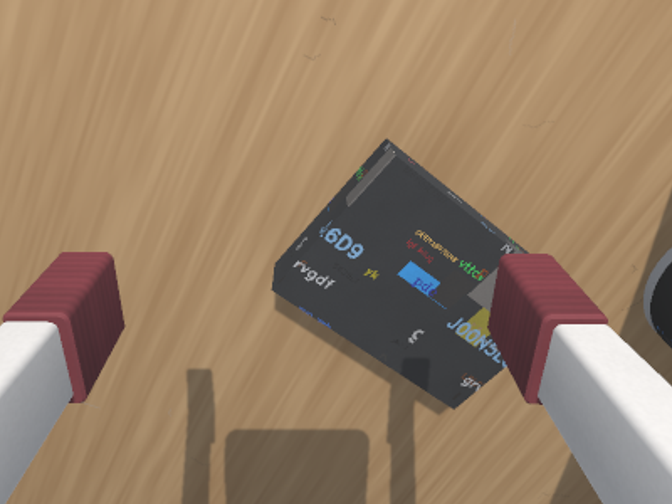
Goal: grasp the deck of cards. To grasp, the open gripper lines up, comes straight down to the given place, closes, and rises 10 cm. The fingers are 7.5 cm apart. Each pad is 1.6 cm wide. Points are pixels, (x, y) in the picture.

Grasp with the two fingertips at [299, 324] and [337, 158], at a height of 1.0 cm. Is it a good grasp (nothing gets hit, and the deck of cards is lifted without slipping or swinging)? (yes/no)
no
